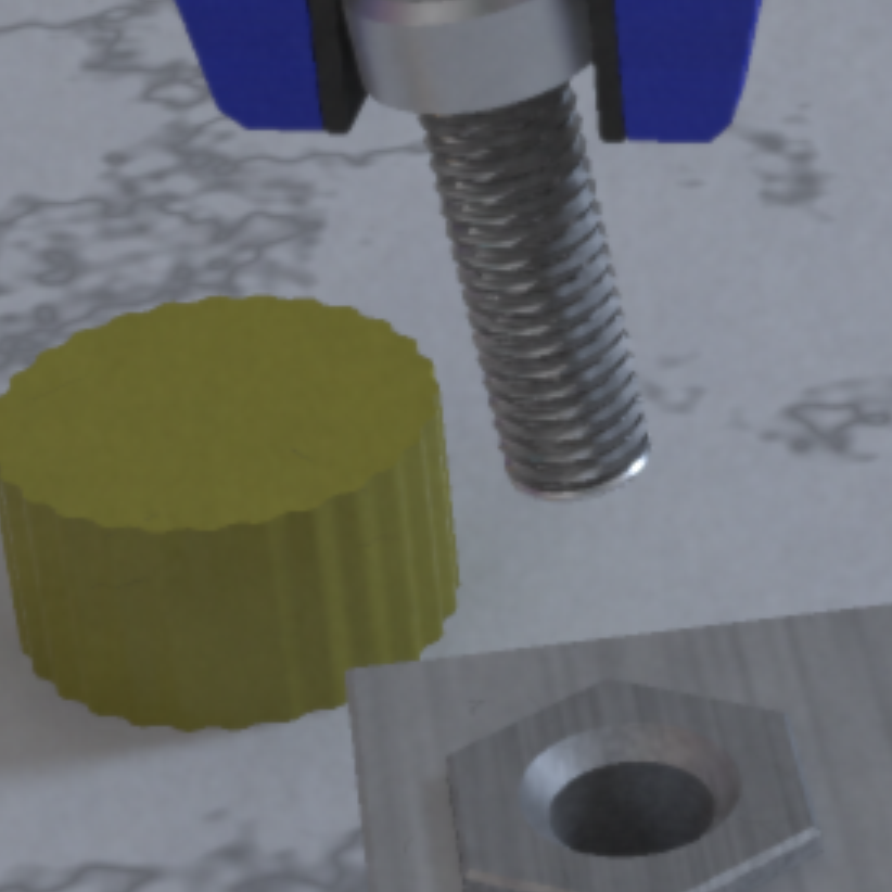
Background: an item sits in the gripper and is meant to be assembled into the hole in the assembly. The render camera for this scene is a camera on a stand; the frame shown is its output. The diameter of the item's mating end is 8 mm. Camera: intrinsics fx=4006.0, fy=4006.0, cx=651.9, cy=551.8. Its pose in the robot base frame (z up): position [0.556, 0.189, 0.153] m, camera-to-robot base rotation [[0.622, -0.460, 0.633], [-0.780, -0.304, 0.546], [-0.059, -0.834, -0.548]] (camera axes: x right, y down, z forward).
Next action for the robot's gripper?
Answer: Swing the item's back end 7° to the right, pivoting on its tip. Move the item 1.3 mm to the right. Then slide it straight in.

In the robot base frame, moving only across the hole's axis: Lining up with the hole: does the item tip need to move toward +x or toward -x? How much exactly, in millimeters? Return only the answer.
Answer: +x, 0.8 mm

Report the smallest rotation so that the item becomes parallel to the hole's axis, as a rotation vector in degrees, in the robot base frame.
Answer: [6, 4, 0]

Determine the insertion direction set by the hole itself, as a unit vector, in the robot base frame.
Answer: [0.00, 0.00, -1.00]
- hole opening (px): (629, 788)
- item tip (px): (580, 464)
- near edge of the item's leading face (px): (583, 502)
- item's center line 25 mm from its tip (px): (481, 37)
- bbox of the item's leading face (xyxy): [509, 425, 652, 505]
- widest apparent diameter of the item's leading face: 145 px
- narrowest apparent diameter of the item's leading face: 74 px
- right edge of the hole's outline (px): (713, 782)
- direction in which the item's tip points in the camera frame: [0.19, 0.83, 0.53]
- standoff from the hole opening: 21.2 mm
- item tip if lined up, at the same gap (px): (604, 464)
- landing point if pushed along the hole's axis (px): (606, 789)
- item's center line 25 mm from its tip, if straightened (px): (545, 32)
